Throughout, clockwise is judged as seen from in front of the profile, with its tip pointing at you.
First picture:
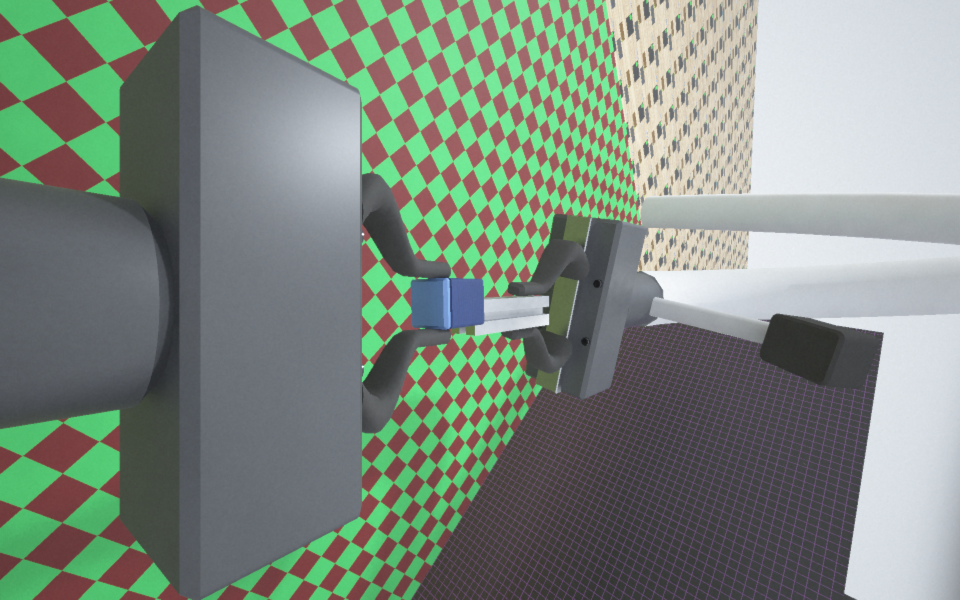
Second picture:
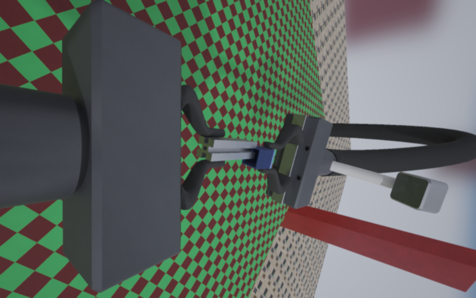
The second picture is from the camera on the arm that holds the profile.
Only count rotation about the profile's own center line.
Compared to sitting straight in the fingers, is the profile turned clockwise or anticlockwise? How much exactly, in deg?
12.6° anticlockwise
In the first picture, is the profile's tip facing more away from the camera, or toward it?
toward
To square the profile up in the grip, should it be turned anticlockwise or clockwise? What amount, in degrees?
12.6° clockwise
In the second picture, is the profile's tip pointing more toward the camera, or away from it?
away
